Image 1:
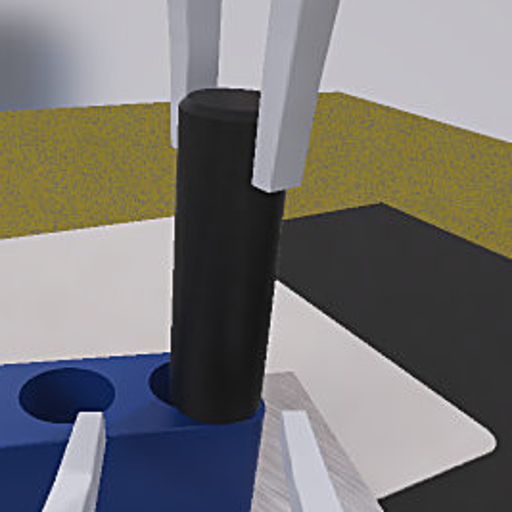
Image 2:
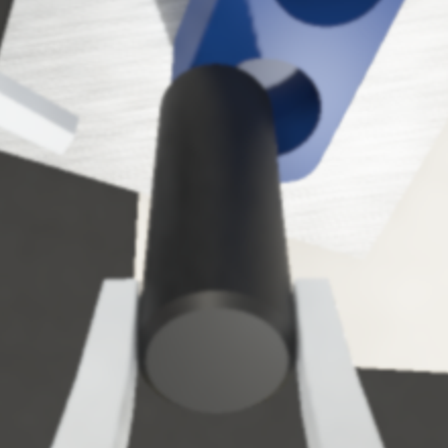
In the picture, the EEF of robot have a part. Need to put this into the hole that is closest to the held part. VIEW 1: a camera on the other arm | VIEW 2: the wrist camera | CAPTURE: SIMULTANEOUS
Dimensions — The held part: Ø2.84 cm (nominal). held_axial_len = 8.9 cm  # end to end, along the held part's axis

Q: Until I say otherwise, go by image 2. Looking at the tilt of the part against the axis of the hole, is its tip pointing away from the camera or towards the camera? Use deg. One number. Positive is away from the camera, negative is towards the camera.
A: 1

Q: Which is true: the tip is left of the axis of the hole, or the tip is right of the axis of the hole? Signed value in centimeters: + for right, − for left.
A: -1.22

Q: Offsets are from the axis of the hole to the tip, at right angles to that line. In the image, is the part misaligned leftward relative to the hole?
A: Yes

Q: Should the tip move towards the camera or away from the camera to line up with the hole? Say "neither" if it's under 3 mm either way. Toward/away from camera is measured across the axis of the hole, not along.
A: neither

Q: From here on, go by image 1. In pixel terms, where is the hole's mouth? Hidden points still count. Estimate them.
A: (194, 383)

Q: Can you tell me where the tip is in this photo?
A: (214, 399)

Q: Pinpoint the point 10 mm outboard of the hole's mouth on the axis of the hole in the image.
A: (196, 356)

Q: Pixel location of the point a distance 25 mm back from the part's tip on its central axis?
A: (220, 329)

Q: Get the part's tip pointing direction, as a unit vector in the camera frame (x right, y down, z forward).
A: [-0.05, 0.86, 0.51]

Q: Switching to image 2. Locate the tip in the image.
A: (215, 110)

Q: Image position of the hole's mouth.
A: (264, 110)

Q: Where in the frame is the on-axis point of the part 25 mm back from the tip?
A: (216, 163)

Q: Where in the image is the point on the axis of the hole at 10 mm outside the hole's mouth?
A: (266, 130)

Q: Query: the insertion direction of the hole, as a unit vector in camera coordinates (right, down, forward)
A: [-0.02, -0.55, 0.83]

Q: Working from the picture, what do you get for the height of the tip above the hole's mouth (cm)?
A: 0.16

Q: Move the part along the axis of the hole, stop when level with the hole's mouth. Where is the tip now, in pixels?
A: (215, 107)

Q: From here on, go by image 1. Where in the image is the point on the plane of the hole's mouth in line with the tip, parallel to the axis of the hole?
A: (214, 403)
